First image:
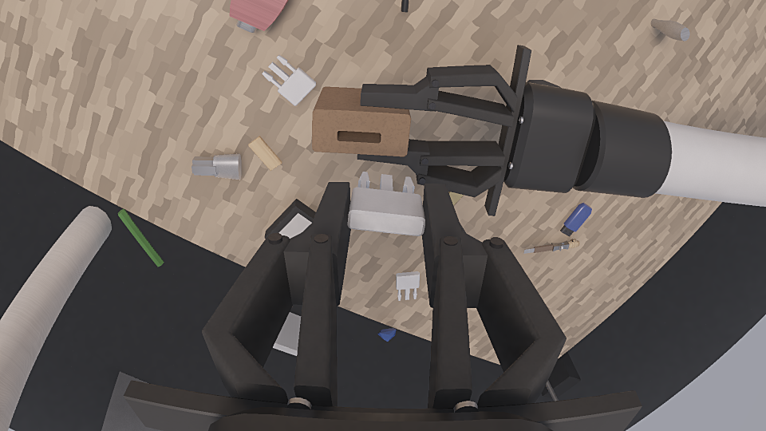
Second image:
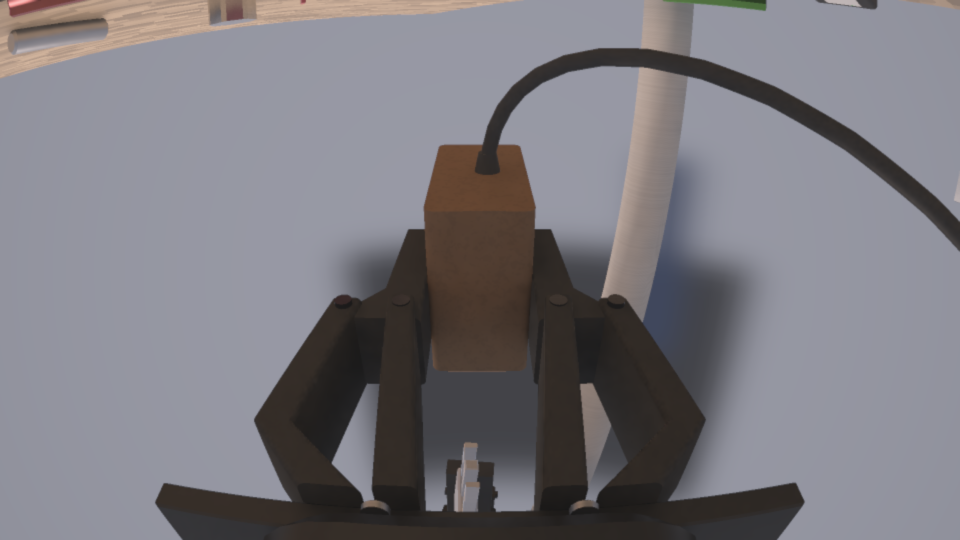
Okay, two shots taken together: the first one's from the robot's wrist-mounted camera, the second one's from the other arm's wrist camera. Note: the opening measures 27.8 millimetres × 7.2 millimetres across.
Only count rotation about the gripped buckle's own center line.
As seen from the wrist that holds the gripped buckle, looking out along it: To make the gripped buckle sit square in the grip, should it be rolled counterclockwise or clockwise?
Counterclockwise
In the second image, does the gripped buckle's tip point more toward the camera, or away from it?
Toward
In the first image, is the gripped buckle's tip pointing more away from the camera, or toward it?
Away
